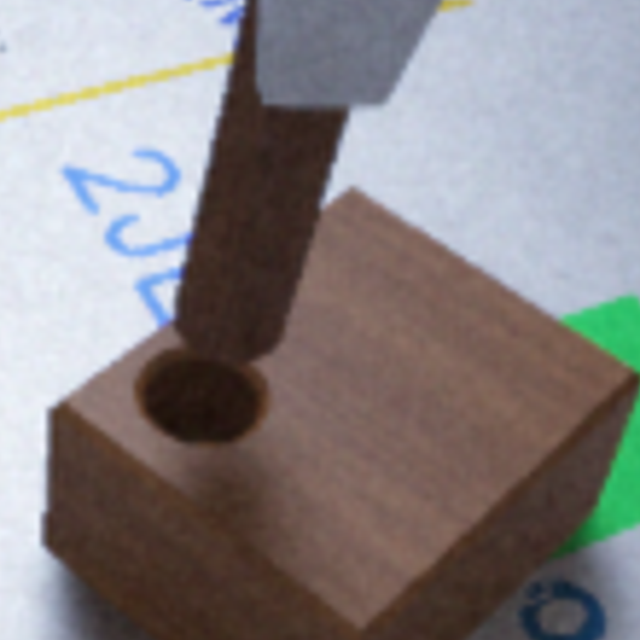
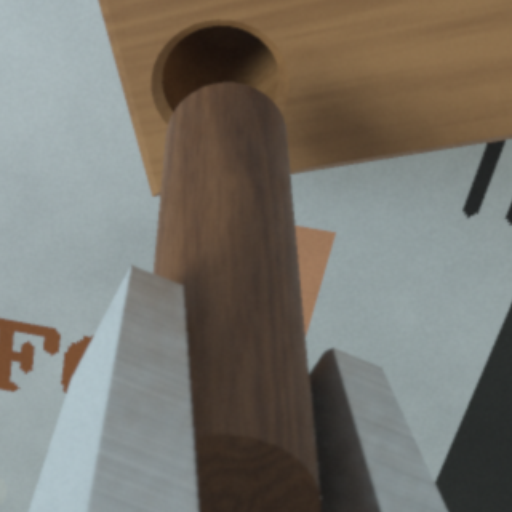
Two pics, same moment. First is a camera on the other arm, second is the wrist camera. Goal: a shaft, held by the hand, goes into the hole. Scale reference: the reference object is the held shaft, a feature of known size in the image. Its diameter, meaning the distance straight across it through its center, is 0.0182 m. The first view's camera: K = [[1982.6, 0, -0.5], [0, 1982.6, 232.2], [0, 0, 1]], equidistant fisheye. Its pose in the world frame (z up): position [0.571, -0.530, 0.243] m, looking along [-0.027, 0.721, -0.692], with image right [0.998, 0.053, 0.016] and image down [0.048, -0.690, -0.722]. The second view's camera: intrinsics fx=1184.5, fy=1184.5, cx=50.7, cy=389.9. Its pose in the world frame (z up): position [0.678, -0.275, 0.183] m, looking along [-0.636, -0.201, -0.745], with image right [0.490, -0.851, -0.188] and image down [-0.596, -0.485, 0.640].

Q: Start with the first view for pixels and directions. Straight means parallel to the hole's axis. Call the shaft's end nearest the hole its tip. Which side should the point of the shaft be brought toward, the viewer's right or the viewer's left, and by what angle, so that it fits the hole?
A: The viewer's right, 5.1°
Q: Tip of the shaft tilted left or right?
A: Left
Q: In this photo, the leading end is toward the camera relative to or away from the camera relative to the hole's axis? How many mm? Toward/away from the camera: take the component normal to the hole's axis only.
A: toward, 1 mm
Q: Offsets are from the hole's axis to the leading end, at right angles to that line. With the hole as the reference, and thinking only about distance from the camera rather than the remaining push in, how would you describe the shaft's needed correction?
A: Further from the camera
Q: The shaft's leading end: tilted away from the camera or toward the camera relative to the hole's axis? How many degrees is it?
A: away, 1.3 deg
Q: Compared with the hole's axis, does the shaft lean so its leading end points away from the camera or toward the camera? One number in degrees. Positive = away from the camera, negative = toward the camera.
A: 1.3
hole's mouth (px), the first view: (202,394)
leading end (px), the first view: (227,319)
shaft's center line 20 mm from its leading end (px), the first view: (251,230)
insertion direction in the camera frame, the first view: [-0.02, 0.72, 0.69]
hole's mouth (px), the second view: (219,85)
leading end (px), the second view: (225,139)
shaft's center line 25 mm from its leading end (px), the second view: (225,220)
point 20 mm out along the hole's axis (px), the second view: (208,144)
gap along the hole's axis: 20 mm
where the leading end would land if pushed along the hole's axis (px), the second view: (235,81)
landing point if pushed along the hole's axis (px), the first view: (215,402)
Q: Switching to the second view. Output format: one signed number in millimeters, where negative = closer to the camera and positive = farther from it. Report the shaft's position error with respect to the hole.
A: -1
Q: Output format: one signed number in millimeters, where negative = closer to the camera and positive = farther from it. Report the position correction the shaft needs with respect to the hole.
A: 1
